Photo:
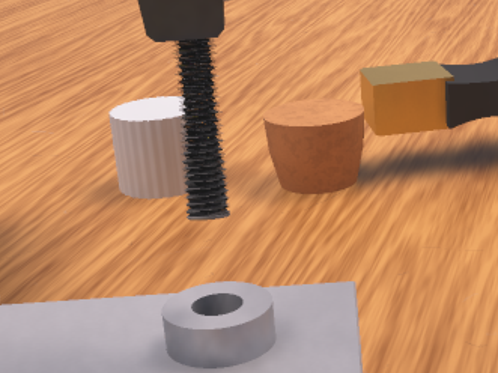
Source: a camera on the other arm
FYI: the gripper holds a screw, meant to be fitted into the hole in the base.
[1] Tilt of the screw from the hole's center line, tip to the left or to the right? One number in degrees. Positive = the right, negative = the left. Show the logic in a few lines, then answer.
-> Tip at (208, 217)
20 mm back along its center line: (196, 67)
If it were straight, that would be at (192, 71)
The difference has a component of 4.6 px to the right
At about 7.77 px/mm, that's 4.6 / 7.77 = 0.6 mm
Its upper end leans asin(0.6 / 20) = 2° that way, so its tip points to the left
=> -2
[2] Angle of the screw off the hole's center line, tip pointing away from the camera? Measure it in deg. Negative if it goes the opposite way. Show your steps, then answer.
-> If it were straight, the screw would be seen about 70° from end-on
It's seen about 83° from end-on
Its upper end leans 83 - 70 = 13° further from the camera, so its tip points nearer to the camera
=> -13
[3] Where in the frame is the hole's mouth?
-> (217, 304)
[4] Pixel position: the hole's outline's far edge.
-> (216, 293)
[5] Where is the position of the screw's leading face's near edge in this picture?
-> (209, 220)
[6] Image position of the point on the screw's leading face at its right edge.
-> (230, 215)
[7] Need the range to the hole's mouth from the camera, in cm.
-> 15.2 cm
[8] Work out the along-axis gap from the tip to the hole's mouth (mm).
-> 12.8 mm
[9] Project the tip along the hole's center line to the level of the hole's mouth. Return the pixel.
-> (218, 304)
